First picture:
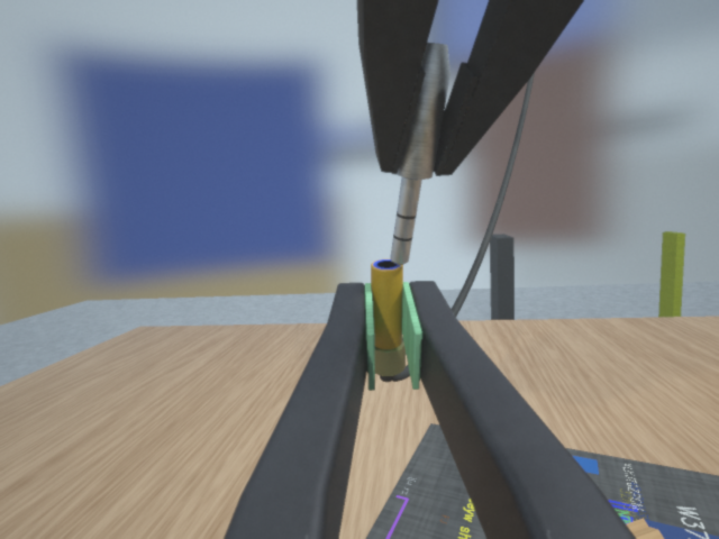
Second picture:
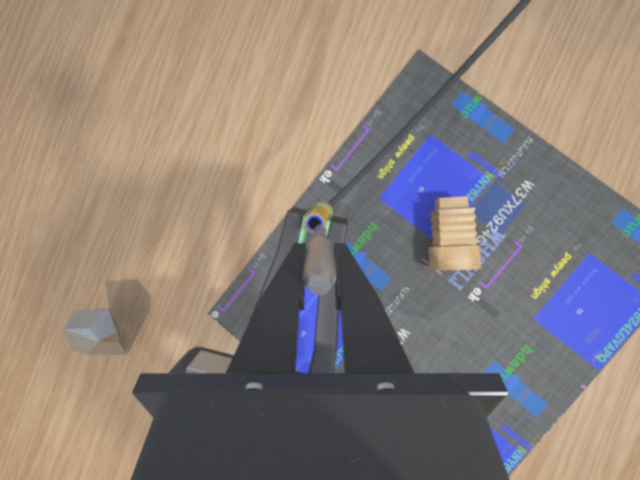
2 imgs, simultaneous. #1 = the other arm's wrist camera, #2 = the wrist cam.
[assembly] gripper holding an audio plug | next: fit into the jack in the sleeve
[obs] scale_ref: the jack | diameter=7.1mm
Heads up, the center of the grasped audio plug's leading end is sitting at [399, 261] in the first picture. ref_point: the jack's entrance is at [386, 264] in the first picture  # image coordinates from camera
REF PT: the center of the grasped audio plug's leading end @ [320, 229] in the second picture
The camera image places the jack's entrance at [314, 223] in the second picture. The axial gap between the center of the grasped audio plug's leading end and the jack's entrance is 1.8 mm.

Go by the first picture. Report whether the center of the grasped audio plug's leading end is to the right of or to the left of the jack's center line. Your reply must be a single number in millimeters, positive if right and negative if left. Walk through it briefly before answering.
Tip at [399, 261], jack at [386, 264]
Gap along the axis ≈ 1.8 mm
Pushed straight in, it lands at [399, 266]
Its miss has a component of 12.2 px right
Scale that way ≈ 2.93 px/mm
Offset = 12.2 / 2.93 = 4.2 mm
So: +4.2
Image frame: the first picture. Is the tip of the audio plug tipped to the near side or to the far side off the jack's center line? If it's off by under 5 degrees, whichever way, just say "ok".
ok
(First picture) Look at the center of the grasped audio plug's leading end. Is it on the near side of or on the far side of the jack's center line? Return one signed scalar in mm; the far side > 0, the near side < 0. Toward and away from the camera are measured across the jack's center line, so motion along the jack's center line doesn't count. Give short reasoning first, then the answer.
The first picture: tip at [399, 261], jack at [386, 264]
The second picture: tip at [320, 229], jack at [314, 223]
Let g be the gap along the axis, d the offset away from the first picture's camera, and s the offset to the right in the first picture
s ≈ 4.2 mm
In the first picture it looks 0.8 mm out along the axis: 0.93 g + 0.38 d - 0.01 s = 0.8
In the second picture it looks 1.1 mm out along the axis: 0.21 g - 0.93 d - 0.3 s = 1.1
Solving: g = 1.8 mm, d = -2.1 mm
So: -2.1
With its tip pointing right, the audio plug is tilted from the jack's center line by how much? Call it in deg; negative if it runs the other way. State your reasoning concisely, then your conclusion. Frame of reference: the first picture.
Tip at [399, 261]
50 mm back along its center line: [423, 103]
If it were straight, that would be at [401, 102]
The difference has a component of 22.0 px right
At about 3.52 px/mm, that's 22.0 / 3.52 = 6.2 mm
Its tail end leans asin(6.2 / 50) = 7° that way, so its tip points left
So: -7
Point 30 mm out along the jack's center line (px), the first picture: [386, 176]
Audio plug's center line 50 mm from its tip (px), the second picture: [319, 267]
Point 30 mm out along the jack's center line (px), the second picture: [306, 234]
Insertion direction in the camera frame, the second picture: [0.11, -0.23, 0.97]
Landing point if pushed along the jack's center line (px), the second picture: [320, 229]
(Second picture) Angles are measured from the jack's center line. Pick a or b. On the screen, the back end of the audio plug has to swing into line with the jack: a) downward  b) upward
b
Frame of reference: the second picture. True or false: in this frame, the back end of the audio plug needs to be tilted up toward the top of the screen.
True
